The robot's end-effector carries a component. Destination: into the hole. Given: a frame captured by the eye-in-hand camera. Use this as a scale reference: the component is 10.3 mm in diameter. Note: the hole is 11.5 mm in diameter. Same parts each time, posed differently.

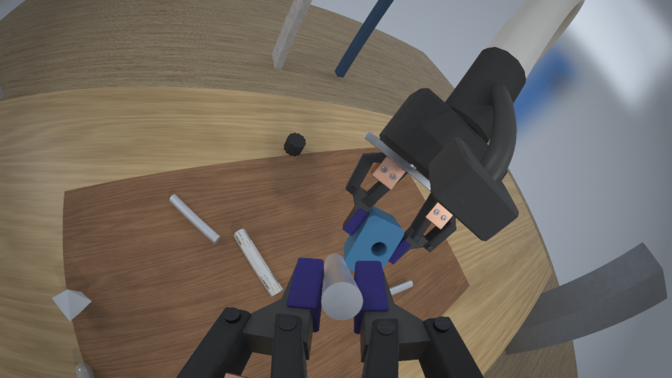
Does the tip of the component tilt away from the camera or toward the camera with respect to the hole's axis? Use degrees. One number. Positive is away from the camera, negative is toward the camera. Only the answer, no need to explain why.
+18
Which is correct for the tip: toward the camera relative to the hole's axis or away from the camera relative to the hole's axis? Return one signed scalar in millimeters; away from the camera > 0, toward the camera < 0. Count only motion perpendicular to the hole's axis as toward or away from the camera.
-19.3
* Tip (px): [334, 263]
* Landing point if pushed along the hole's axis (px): [337, 231]

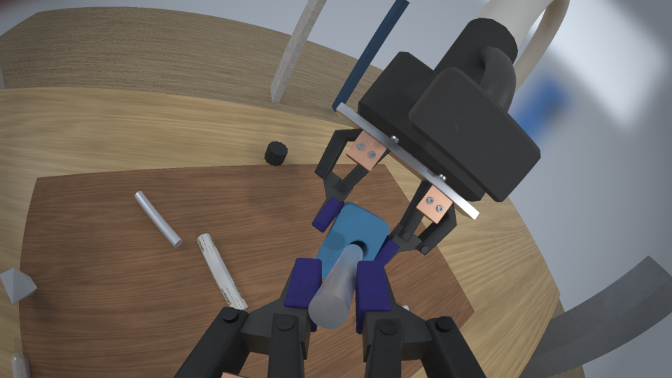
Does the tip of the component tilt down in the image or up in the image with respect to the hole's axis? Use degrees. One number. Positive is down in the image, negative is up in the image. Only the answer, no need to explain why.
+3
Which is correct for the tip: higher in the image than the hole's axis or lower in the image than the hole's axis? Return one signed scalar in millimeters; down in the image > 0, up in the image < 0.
-1.3
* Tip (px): [352, 253]
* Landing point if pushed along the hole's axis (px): [352, 248]

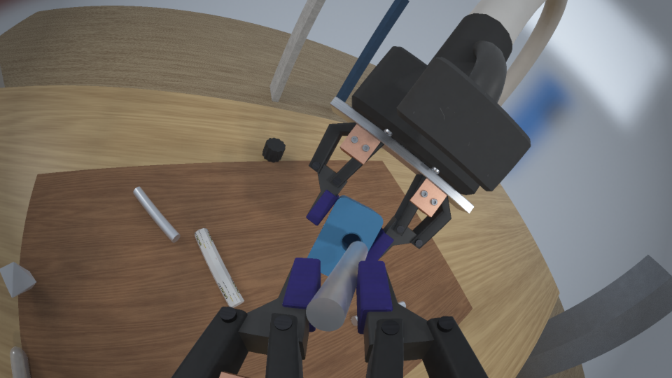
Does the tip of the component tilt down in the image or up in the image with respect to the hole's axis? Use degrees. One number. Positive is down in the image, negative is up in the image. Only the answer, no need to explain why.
+1
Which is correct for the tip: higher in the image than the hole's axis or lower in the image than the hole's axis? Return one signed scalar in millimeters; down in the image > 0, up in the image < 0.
+0.8
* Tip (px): [358, 250]
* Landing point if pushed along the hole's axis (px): [356, 244]

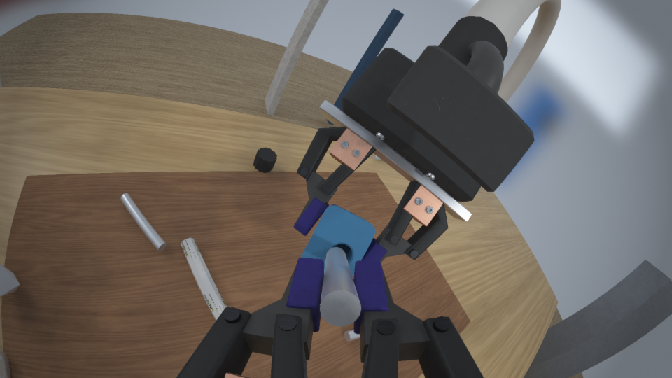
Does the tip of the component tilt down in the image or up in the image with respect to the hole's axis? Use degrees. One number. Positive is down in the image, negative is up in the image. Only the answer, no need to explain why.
+2
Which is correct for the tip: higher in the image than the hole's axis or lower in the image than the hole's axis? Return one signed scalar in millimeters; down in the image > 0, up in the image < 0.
+0.6
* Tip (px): [336, 256]
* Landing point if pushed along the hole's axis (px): [336, 255]

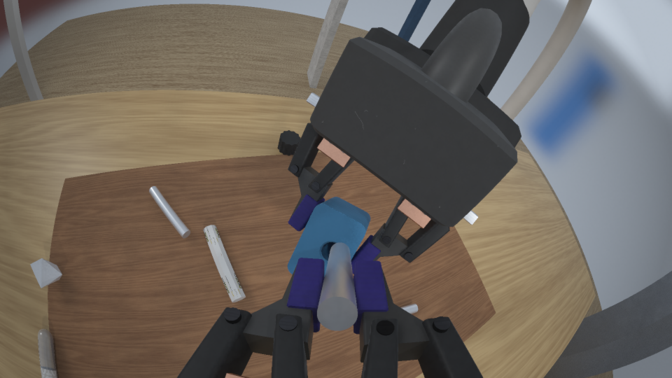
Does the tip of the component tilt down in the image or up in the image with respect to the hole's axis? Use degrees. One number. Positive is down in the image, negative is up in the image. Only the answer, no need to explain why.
+6
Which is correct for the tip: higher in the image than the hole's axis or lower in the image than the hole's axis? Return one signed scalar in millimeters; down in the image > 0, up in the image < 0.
-1.3
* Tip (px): [340, 251]
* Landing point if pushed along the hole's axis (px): [340, 251]
